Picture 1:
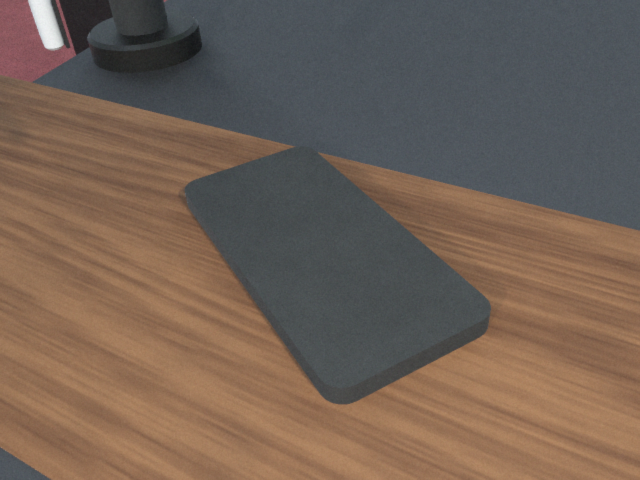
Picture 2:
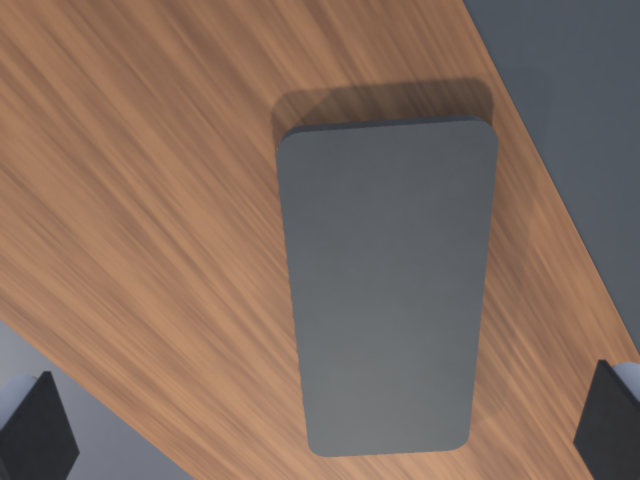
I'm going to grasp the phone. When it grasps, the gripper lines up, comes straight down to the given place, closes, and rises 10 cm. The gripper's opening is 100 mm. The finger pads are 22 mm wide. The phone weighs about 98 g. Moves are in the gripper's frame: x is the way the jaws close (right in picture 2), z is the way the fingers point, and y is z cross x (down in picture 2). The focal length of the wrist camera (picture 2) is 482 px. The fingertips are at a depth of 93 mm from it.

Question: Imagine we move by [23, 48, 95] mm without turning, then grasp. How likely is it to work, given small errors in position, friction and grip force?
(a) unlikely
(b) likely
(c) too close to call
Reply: c

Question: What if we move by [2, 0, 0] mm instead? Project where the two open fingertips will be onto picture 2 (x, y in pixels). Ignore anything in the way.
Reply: [79, 412] and [596, 402]

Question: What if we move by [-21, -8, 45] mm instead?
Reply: [58, 262] and [429, 254]
